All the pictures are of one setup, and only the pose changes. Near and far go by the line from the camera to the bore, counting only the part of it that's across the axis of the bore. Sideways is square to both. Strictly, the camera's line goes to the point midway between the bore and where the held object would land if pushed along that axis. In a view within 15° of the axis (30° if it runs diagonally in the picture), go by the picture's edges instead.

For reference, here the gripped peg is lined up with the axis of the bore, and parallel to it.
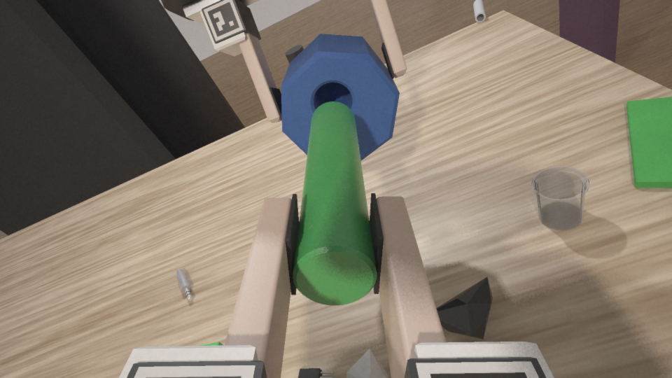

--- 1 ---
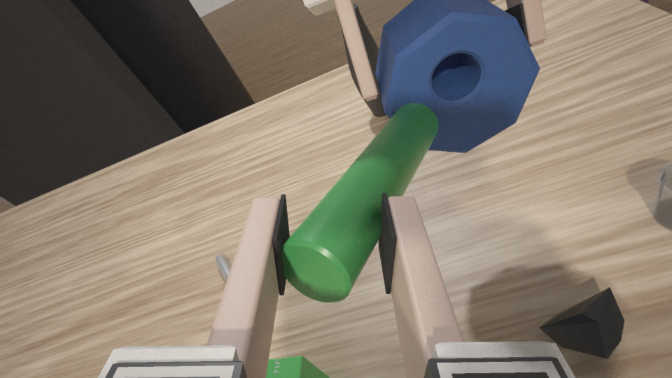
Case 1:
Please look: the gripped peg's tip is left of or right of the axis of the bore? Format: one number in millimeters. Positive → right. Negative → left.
-20.8
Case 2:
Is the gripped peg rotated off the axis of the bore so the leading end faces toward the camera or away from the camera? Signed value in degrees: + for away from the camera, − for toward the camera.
18
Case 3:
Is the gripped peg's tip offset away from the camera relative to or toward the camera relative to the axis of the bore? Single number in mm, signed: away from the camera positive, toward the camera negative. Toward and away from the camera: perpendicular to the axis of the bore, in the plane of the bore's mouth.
6.3
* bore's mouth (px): (456, 79)
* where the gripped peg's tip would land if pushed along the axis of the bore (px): (414, 119)
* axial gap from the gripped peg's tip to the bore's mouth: 3.7 mm
